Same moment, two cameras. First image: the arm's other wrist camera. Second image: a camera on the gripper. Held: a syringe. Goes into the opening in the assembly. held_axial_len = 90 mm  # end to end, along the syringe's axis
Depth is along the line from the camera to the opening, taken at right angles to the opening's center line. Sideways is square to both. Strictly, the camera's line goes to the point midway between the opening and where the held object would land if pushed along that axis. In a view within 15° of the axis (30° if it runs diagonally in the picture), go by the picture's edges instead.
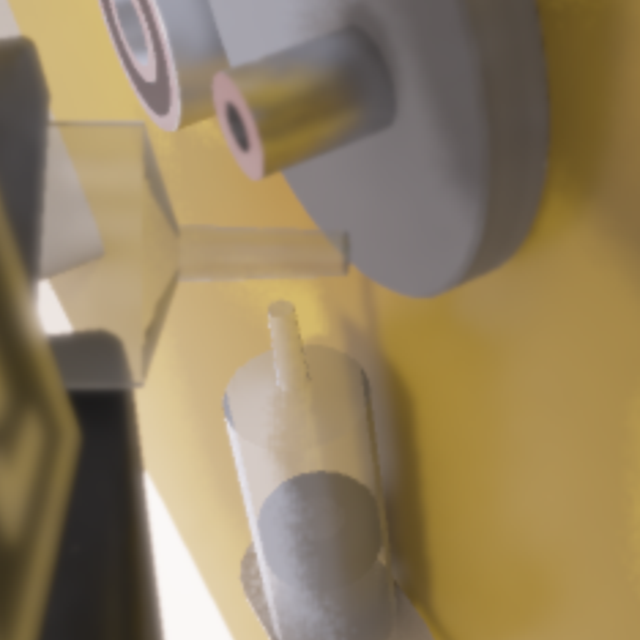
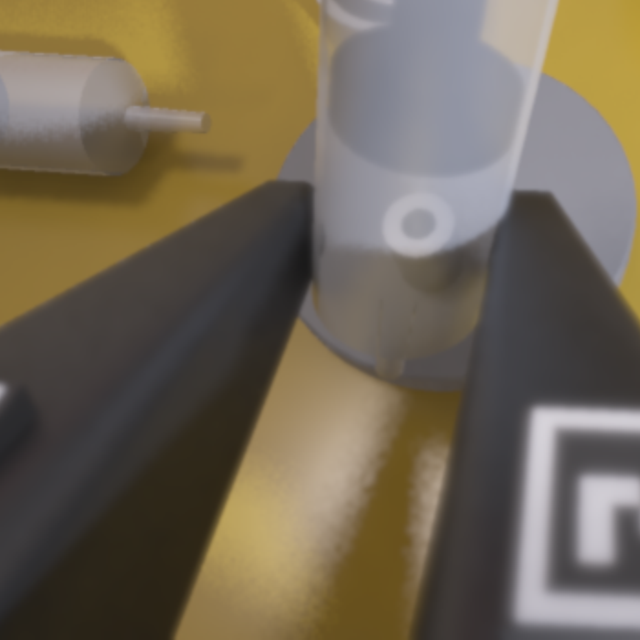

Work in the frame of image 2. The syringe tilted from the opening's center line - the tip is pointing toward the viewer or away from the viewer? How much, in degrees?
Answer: 12° toward

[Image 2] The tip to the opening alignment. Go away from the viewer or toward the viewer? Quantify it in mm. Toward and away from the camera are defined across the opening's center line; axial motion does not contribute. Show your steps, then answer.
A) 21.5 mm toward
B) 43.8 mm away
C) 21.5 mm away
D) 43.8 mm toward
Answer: Image 2: tip at [389, 368], opening at [418, 224]
Image 1: tip at [346, 253], opening at [237, 127]
Let g be the gap along the axis, d the offset away from image 2's camera, and s the offset to the right in image 2
s ≈ -13.7 mm
In image 2 it looks -19.5 mm out along the axis: 0.48 g + 0.87 d + 0.09 s = -19.5
In image 1 it looks -5.1 mm out along the axis: 0.96 g + 0.28 d = -5.1
Solving: g = 1.0 mm, d = -21.5 mm
Answer: C
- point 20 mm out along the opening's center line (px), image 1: [59, 193]
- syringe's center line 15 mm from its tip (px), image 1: [177, 253]
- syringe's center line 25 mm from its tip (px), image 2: [405, 255]
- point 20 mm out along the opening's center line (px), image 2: [397, 162]
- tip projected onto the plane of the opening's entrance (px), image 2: [390, 370]
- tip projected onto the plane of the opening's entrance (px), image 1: [355, 249]

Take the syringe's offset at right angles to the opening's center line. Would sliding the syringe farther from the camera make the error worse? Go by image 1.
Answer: No

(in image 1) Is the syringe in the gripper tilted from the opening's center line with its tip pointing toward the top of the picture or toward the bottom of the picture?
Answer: down

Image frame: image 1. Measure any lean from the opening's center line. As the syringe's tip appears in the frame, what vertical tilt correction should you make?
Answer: Tip tilted up
